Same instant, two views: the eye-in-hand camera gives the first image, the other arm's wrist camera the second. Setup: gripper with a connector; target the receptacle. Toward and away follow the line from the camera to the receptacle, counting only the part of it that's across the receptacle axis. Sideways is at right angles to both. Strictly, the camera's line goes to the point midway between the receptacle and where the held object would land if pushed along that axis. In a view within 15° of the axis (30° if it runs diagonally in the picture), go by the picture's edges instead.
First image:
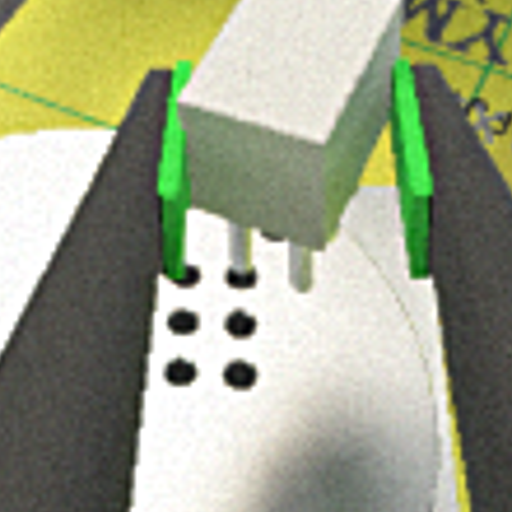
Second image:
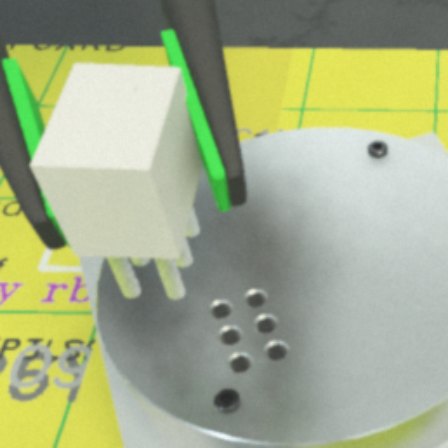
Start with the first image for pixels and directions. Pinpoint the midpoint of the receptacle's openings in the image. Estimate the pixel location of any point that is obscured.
x=211, y=322
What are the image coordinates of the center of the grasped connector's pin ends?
x=296, y=225
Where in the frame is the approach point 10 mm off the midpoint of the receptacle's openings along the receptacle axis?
x=211, y=279
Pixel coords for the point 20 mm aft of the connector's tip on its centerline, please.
x=294, y=116
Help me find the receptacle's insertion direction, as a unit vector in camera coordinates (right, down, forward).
[0.03, 0.73, 0.68]
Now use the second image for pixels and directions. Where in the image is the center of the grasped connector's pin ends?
x=162, y=260
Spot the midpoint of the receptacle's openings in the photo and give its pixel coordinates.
x=247, y=329
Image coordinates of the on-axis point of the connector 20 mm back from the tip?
x=131, y=174
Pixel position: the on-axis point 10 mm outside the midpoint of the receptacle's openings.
x=237, y=298
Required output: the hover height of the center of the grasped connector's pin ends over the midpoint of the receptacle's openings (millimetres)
24.2
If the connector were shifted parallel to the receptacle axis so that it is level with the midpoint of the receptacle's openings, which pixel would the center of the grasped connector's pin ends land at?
x=197, y=340
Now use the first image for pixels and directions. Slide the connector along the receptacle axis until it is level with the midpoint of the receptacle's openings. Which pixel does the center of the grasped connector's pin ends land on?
x=289, y=334
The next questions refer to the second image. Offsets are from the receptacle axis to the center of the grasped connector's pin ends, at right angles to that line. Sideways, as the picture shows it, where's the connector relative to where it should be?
Too far left
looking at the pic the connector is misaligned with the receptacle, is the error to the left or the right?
to the left
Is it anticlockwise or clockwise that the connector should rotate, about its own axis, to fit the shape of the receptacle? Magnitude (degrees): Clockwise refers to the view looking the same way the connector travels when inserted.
23.0 deg anticlockwise
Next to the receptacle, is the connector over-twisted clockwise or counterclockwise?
clockwise
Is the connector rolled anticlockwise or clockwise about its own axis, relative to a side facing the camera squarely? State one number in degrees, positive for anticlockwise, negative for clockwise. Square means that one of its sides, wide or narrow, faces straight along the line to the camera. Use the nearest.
-24.4
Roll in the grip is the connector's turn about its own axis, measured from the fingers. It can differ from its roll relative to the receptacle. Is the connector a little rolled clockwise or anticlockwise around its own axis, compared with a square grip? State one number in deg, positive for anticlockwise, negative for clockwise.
-23.0
